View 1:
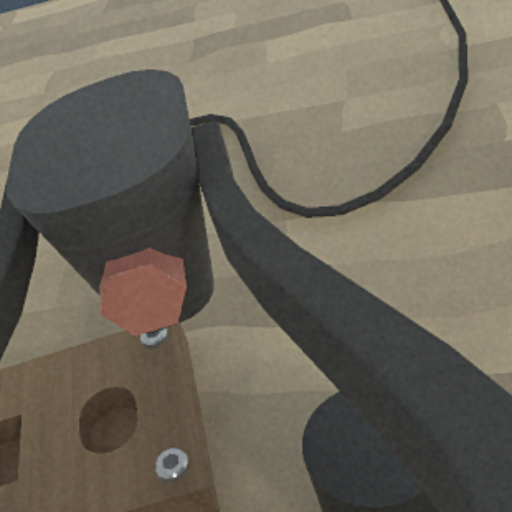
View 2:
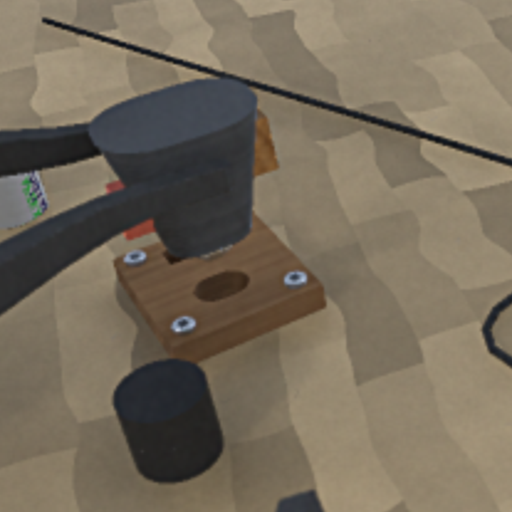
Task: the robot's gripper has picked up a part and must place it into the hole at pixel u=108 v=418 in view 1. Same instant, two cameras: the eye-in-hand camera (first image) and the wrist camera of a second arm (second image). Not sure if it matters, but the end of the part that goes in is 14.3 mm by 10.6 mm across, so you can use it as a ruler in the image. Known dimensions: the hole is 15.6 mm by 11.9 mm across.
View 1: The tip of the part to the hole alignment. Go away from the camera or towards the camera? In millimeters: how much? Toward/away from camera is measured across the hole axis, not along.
away, 9.9 mm
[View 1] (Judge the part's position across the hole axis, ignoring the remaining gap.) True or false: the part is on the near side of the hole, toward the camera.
True
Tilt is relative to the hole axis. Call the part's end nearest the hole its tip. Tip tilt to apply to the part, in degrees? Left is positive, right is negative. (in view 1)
+2°
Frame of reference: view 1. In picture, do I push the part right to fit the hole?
No
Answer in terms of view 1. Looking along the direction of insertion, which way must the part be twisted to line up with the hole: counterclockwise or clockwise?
counterclockwise
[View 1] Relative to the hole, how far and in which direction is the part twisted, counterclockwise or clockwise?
It's twisted 3° clockwise.
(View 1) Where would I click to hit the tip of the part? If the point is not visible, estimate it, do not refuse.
(177, 308)
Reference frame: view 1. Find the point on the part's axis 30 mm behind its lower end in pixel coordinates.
(115, 174)
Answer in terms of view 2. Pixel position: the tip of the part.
(214, 254)
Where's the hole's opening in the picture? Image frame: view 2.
(221, 285)
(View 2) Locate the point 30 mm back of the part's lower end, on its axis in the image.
(182, 146)
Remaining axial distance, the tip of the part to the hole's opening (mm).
24.9 mm
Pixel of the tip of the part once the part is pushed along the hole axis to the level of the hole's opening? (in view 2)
(234, 332)
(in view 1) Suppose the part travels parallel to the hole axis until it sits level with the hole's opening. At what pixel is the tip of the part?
(217, 408)
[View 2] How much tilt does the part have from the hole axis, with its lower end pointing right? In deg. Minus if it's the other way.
+1
